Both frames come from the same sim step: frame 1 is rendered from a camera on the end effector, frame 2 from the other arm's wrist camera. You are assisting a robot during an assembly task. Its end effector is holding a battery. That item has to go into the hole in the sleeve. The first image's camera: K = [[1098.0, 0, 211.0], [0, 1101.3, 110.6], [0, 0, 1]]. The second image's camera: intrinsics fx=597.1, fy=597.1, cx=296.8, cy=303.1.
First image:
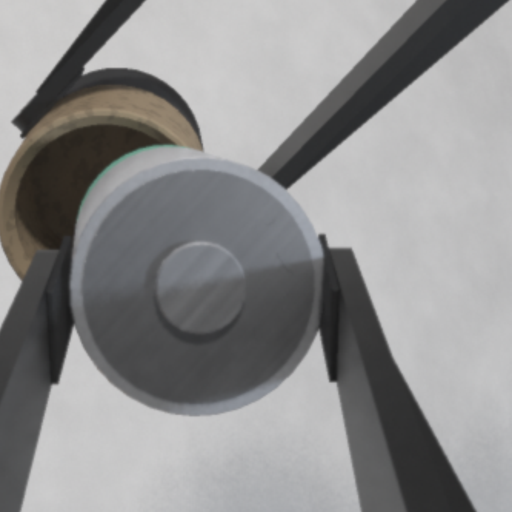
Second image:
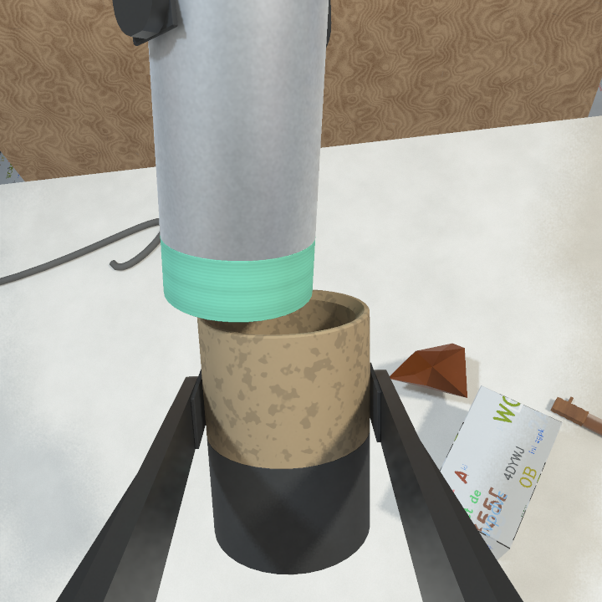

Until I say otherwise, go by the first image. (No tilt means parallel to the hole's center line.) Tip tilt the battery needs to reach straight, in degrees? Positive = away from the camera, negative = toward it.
-11°
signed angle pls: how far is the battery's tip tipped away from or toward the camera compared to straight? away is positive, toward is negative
+11°
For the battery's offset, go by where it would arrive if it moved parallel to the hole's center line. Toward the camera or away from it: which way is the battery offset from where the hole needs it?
Away
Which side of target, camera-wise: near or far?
Far.
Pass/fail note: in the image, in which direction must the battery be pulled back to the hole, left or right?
Left
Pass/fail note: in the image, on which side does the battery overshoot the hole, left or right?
Right
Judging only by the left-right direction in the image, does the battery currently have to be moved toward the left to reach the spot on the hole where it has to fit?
Yes
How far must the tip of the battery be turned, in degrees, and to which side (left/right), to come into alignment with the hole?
3 degrees, right
